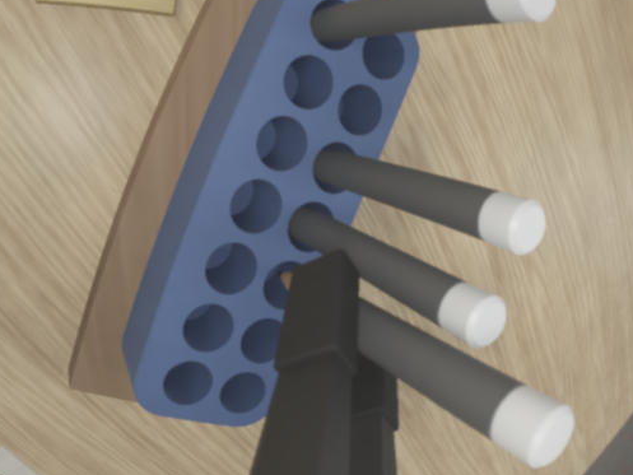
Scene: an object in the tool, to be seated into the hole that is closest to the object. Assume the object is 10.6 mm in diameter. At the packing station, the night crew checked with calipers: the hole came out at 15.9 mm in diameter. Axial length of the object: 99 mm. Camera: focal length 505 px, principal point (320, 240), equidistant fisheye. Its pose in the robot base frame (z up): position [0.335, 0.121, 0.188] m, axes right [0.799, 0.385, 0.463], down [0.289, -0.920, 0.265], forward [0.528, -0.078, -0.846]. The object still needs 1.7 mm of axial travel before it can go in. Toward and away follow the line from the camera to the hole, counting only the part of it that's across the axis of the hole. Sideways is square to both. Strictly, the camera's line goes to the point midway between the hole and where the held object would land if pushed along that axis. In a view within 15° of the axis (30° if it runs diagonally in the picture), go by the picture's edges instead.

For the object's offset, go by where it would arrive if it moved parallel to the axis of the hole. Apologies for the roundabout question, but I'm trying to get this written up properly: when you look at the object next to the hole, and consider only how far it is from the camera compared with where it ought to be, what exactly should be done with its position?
Move it farther from the camera
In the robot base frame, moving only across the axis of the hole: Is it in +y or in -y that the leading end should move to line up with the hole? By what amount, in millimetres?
3.4 mm -y
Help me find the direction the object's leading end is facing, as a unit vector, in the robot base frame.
[0.01, -0.06, -1.00]
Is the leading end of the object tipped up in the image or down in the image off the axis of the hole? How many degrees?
3° down
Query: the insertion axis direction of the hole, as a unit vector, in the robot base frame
[0.00, 0.00, -1.00]
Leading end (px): (279, 272)
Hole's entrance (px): (287, 285)
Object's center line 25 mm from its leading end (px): (319, 298)
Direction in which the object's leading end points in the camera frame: [-0.48, -0.20, 0.85]
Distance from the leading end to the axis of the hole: 6.3 mm
